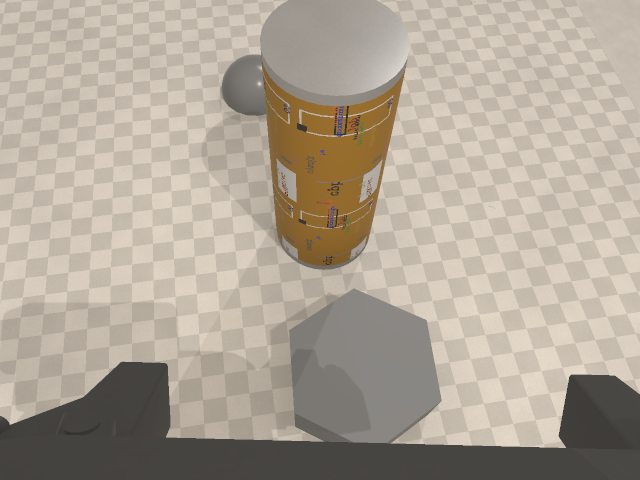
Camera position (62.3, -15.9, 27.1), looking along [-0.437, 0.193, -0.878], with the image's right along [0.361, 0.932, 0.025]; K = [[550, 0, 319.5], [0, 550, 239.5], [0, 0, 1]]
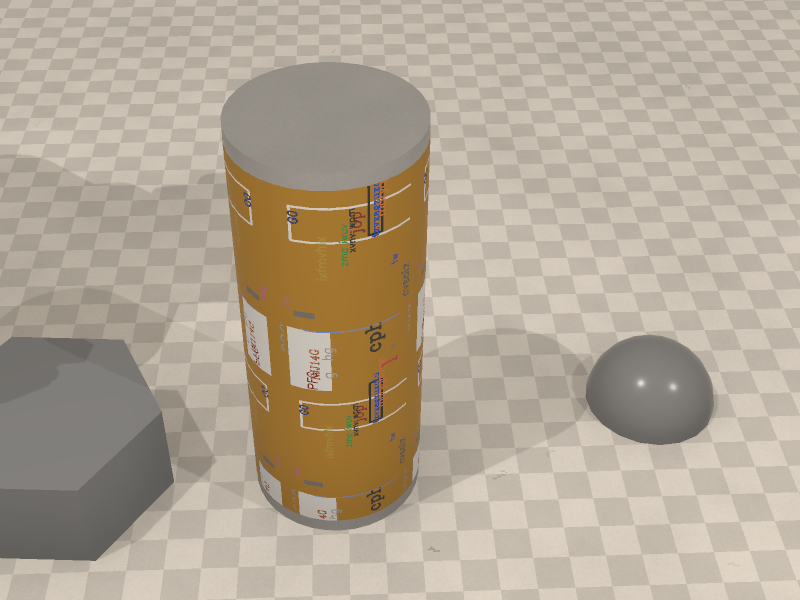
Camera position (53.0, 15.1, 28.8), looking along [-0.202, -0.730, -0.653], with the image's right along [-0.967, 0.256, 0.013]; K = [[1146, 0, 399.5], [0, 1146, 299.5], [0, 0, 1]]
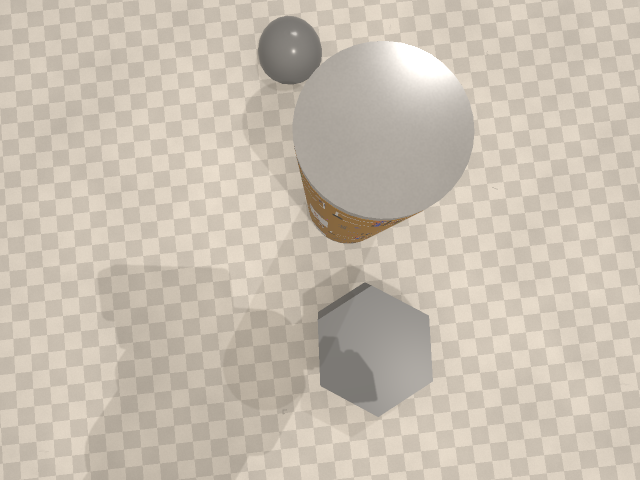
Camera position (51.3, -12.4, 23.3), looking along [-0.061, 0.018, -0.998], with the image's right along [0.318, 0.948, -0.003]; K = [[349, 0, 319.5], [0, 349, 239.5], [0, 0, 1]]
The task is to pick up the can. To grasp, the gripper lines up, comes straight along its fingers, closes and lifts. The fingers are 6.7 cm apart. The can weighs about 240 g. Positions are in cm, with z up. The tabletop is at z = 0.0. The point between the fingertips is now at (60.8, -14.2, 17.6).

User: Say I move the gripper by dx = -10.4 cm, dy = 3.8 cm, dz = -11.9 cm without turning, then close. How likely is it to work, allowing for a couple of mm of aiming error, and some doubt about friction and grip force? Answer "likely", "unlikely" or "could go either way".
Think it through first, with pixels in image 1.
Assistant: Open fingertips: (253, 208) and (400, 213)
Their height above the table: 5.7 cm
Way in: clear.
The fingers overlap it by 0.9 cm from their tips.
They only catch its edge, so the first finger pushes it aside.
Answer: unlikely

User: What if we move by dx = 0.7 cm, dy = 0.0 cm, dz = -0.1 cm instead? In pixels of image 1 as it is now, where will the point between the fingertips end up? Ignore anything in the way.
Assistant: (384, 445)

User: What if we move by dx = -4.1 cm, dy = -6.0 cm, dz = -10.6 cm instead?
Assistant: (132, 418)

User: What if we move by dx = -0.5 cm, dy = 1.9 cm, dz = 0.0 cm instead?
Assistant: (450, 336)

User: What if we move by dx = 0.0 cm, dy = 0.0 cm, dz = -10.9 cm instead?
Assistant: (335, 470)
